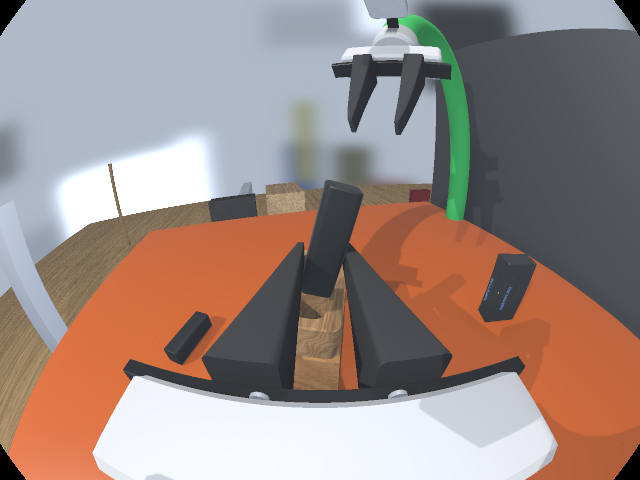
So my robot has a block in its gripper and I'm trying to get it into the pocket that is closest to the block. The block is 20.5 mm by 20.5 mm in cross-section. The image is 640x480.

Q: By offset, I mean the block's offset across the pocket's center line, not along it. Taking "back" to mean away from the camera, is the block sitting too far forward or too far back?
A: too far back
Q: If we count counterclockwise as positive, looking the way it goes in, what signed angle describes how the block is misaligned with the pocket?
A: 7°
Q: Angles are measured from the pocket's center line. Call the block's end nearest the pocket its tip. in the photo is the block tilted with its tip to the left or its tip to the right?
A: left
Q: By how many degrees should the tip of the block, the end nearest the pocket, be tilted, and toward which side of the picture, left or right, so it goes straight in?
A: 11° to the right
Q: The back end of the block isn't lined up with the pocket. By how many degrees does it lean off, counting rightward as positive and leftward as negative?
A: +11°
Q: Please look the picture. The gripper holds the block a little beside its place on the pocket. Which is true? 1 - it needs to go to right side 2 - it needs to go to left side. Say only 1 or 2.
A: 2
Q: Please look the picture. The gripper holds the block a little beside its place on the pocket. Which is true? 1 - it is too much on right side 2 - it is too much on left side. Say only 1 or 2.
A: 1
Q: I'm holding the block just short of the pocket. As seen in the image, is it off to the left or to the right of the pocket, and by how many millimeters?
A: To the right, 6 mm
